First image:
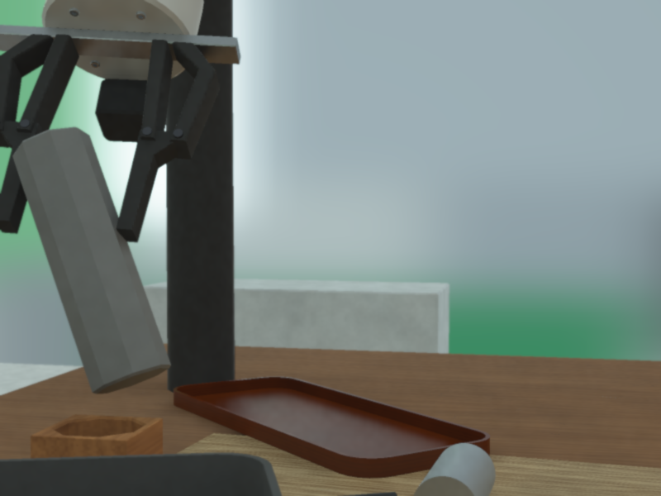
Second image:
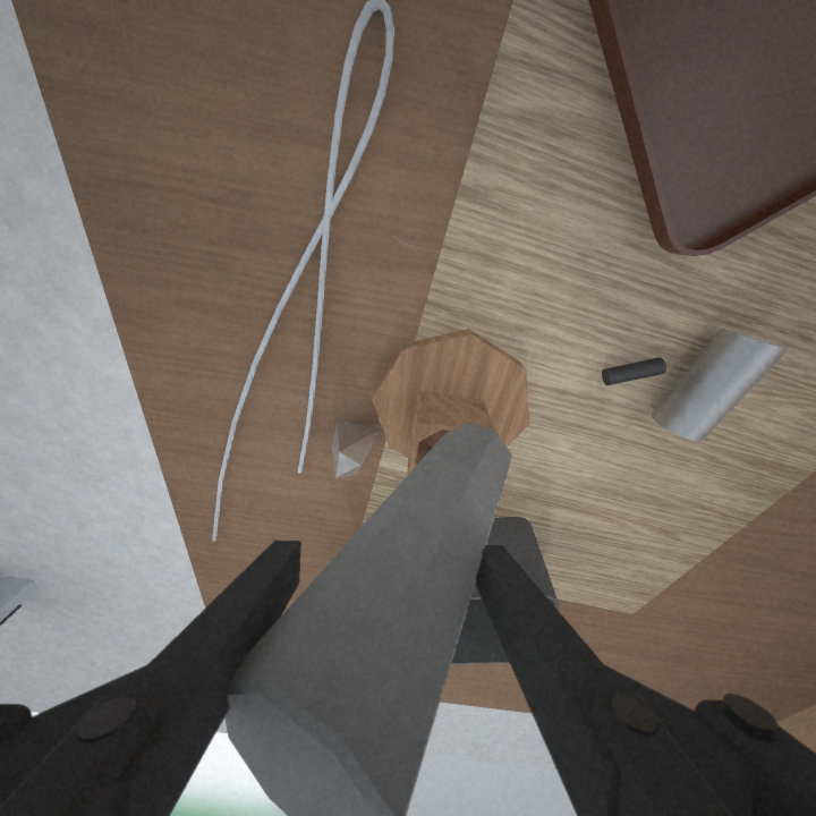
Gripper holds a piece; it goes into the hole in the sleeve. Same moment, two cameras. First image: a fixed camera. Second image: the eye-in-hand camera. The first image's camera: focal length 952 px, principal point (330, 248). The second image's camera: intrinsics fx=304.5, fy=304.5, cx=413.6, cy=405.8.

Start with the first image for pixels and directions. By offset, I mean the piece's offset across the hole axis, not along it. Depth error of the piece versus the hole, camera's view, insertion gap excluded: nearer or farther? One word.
farther
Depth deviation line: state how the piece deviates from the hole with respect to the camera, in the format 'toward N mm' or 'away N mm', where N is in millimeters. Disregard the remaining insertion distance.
away 12.3 mm
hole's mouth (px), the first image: (99, 426)
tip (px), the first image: (132, 381)
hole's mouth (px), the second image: (448, 457)
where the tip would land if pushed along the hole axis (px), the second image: (470, 436)
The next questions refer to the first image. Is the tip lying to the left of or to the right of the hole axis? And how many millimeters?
14.5 mm right
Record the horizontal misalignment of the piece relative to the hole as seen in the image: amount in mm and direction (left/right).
14.5 mm right
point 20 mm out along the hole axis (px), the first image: (99, 380)
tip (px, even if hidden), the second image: (474, 456)
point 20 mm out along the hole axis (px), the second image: (450, 483)
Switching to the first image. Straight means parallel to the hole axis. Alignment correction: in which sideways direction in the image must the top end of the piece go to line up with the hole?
Right
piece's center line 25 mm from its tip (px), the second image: (460, 481)
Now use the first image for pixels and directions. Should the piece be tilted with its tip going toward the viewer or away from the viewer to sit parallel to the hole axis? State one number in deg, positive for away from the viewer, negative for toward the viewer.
17
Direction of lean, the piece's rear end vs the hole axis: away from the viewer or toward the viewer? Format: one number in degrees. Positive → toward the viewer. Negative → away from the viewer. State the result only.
-17
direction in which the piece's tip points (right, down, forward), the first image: [0.36, 0.92, -0.17]
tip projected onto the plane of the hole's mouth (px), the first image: (133, 418)
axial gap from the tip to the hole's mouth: 17.0 mm
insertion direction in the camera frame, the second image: [0.04, -0.50, 0.86]
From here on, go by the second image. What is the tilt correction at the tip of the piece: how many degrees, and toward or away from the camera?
16° toward the camera
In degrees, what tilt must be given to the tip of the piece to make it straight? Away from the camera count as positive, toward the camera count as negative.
-16°
